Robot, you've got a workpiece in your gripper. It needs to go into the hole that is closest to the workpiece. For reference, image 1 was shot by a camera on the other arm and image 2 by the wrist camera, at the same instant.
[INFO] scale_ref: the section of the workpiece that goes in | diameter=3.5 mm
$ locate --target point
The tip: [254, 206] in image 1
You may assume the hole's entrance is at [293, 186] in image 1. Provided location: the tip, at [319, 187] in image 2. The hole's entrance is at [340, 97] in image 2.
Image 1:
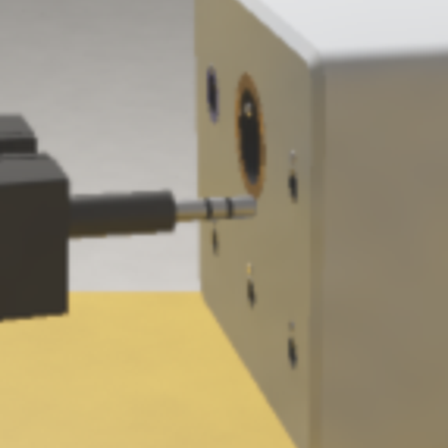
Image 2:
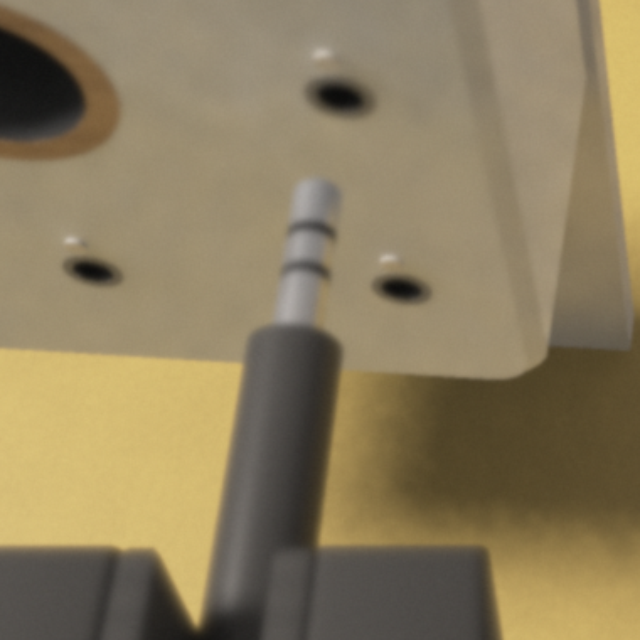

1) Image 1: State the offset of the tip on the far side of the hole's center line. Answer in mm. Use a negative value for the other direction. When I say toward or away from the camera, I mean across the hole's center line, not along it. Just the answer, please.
+2.0

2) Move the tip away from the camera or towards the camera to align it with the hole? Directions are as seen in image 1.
towards

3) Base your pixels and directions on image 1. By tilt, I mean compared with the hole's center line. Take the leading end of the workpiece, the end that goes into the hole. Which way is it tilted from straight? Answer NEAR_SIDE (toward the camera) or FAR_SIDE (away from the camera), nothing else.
FAR_SIDE

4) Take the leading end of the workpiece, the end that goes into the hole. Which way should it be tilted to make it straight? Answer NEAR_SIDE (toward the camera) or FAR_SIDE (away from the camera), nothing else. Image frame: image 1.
NEAR_SIDE

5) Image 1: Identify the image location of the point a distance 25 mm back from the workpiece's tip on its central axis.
[102, 215]

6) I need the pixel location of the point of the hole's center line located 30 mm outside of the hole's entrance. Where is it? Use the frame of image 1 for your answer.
[106, 199]

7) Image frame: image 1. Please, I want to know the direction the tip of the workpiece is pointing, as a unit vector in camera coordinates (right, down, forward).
[0.93, -0.12, 0.36]

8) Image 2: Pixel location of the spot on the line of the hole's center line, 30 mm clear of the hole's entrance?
[249, 464]

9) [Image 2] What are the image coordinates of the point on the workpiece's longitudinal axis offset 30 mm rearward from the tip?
[262, 564]

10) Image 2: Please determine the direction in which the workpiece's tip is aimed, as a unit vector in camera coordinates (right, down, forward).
[0.00, -0.77, 0.63]

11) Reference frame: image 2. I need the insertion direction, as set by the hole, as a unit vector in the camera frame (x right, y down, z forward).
[0.09, -0.80, 0.59]

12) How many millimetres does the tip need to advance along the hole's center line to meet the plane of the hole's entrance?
6.1 mm

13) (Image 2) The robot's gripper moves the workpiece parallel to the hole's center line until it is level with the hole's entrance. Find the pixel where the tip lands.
[335, 121]

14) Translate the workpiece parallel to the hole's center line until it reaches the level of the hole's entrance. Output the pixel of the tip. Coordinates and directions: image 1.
[291, 203]
